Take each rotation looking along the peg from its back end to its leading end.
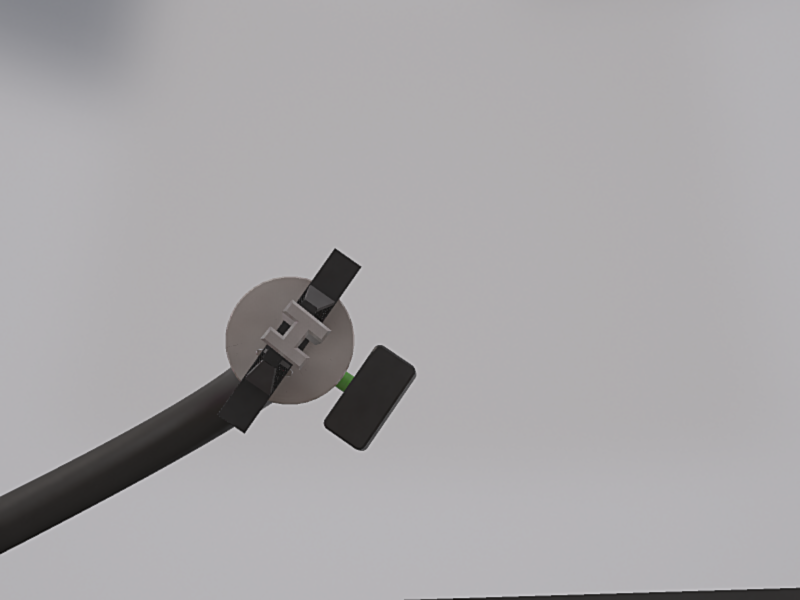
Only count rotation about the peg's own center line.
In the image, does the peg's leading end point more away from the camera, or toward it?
toward
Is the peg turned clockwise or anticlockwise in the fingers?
anticlockwise
